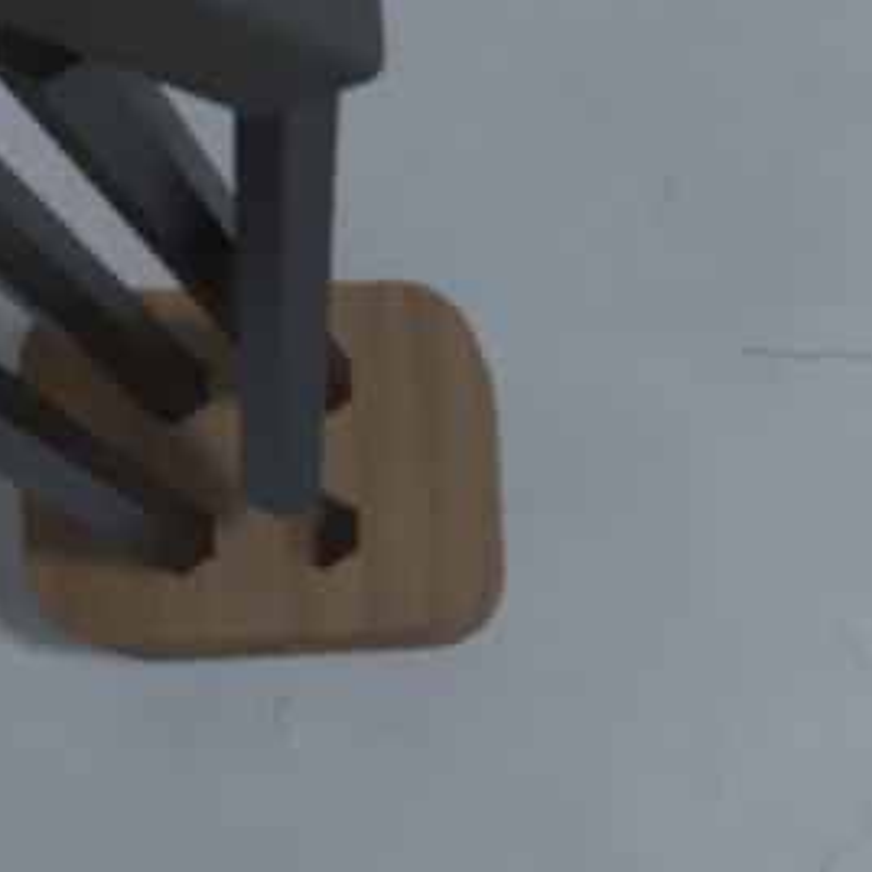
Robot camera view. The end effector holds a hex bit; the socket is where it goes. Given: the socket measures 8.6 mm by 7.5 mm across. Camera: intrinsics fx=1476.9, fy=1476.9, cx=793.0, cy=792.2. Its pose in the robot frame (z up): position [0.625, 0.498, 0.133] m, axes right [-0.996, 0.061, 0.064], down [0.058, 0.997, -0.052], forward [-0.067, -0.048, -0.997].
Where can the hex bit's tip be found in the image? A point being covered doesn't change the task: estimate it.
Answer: (281, 489)
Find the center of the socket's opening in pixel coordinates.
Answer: (323, 530)
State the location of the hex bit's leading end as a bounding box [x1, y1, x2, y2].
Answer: [246, 462, 315, 517]
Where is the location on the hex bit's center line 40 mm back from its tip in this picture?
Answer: (285, 126)
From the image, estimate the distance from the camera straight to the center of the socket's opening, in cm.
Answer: 16.6 cm
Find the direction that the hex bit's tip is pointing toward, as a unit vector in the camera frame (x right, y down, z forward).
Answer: [-0.29, 0.48, 0.82]
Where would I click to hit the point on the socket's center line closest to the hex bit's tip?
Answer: (279, 491)
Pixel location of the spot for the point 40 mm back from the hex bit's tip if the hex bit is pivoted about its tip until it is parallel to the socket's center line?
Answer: (113, 337)
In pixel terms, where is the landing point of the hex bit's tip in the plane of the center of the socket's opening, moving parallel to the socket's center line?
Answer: (325, 529)
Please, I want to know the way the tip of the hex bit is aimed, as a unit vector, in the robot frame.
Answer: [0.27, 0.43, -0.86]
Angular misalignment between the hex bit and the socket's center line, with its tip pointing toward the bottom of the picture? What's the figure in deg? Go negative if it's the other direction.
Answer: 26.2
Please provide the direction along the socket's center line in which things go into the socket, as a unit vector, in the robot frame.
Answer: [0.00, 0.00, -1.00]
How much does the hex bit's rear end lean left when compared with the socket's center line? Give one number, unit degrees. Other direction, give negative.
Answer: -13.8
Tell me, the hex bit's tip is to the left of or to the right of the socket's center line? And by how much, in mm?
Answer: 0 mm
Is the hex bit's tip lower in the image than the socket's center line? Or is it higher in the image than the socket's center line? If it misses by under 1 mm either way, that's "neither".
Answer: neither
